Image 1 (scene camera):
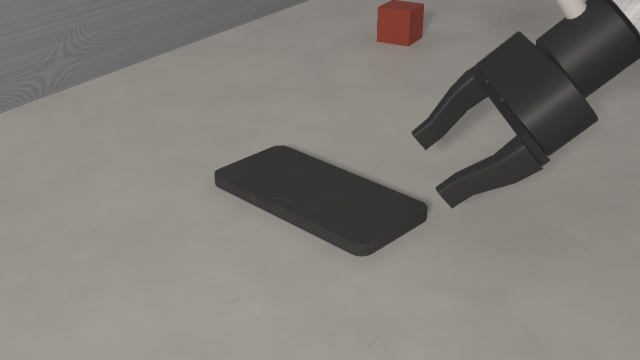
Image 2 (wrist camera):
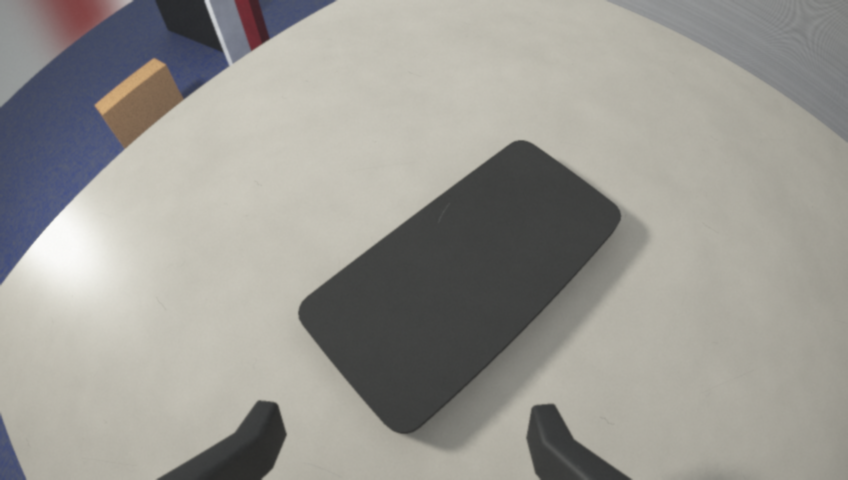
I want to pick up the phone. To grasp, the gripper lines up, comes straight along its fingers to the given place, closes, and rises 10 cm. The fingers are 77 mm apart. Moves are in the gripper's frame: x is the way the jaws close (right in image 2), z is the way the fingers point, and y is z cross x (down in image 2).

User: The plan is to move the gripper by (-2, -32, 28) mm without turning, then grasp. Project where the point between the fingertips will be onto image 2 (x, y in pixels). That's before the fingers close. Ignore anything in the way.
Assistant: (397, 294)

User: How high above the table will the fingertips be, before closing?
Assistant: 43 mm

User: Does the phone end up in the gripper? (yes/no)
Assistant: no

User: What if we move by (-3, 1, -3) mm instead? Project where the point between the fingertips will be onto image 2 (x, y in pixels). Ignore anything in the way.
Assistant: (393, 436)

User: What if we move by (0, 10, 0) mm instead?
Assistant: (404, 449)

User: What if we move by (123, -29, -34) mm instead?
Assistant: (830, 376)

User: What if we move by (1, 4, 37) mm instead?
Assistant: (411, 369)

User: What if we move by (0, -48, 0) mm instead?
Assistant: (394, 284)

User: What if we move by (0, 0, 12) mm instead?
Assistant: (405, 402)
